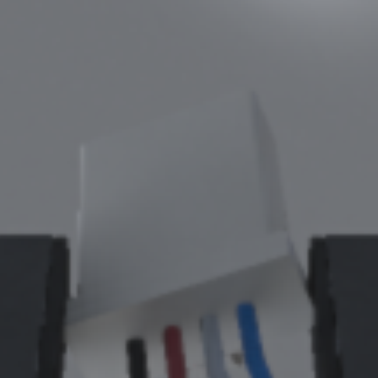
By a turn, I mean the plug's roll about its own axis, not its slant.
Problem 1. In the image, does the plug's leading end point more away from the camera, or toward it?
Away

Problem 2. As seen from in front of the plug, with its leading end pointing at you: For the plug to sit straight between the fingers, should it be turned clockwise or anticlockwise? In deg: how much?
Anticlockwise, 20°
